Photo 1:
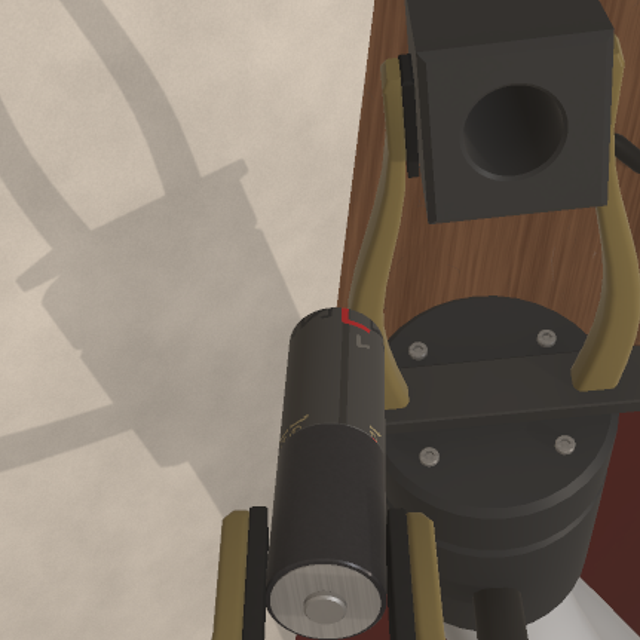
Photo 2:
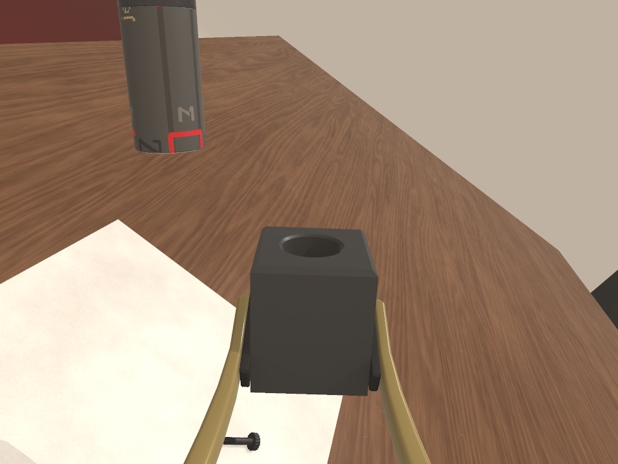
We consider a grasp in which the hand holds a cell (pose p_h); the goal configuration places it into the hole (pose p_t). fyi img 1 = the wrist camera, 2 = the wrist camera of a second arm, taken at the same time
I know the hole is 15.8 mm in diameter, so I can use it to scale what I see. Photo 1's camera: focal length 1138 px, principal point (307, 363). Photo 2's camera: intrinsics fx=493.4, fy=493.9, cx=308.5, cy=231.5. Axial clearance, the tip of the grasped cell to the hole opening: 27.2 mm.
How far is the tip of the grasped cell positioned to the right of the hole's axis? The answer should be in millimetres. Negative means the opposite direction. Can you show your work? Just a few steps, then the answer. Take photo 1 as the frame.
Tip at (336, 344), hole at (513, 133)
Gap along the axis ≈ 27.2 mm
Pushed straight in, it lands at (334, 247)
Its miss has a component of 193.4 px to the left
Scale that way ≈ 6.15 px/mm
Offset = 193.4 / 6.15 = 31.4 mm
Final answer: -31.4
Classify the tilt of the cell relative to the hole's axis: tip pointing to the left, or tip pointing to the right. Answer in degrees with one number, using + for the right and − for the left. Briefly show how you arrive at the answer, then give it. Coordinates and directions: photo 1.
Tip at (336, 344)
50 mm back along its center line: (325, 603)
If it were straight, that would be at (342, 604)
The difference has a component of 16.9 px to the left
At about 8.55 px/mm, that's 16.9 / 8.55 = 2.0 mm
Its rear end leans asin(2.0 / 50) = 2° that way, so its tip points to the right
Final answer: 2
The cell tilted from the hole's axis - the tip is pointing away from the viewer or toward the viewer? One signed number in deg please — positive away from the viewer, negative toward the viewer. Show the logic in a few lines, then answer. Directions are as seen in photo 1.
Tip at (336, 344)
50 mm back along its center line: (325, 603)
If it were straight, that would be at (342, 604)
The difference has a component of 2.9 px toward the viewer
At about 5.77 px/mm, that's 2.9 / 5.77 = 0.5 mm
Its rear end leans asin(0.5 / 50) = 1° that way, so its tip points away from the viewer
Final answer: 1
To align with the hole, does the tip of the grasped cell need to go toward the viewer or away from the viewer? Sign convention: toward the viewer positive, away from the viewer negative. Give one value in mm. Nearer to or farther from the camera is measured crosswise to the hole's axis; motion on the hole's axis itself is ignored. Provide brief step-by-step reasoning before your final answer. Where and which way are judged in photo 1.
Photo 1: tip at (336, 344), hole at (513, 133)
Photo 2: tip at (171, 148), hole at (311, 244)
Let g be the gap along the axis, d the offset away from photo 1's camera, and s the offset to the right in photo 1
s ≈ -31.4 mm
In photo 1 it looks 21.6 mm out along the axis: 0.47 g + 0.87 d + 0.16 s = 21.6
In photo 2 it looks 18.8 mm out along the axis: 0.93 g - 0.36 d + 0.03 s = 18.8
Solving: g = 27.4 mm, d = 15.8 mm
Final answer: 15.8
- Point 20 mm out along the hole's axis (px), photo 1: (532, 197)
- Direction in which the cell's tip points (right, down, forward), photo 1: [0.05, -0.61, 0.79]
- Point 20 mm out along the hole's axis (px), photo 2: (315, 169)
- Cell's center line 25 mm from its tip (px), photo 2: (158, 16)
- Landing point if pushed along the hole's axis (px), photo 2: (177, 268)
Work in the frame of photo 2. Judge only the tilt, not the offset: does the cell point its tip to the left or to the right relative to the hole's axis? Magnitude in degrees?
Right, 2 degrees
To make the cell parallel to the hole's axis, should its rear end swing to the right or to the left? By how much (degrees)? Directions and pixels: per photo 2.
Right, 2 degrees
